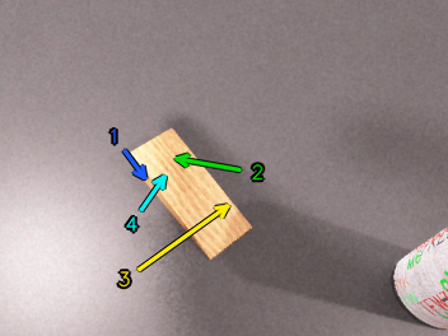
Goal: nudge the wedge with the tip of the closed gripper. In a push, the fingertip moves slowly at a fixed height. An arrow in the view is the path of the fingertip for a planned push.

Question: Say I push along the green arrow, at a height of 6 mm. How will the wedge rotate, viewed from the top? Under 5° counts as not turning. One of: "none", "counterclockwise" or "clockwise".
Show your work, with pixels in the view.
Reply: The push goes from (239, 169) to (177, 158).
In the view, it goes mostly left.
The center of mass is at (179, 180).
The push's line passes above the center of mass.
Pushing left, above the center of mass, turns it counterclockwise.
Answer: counterclockwise
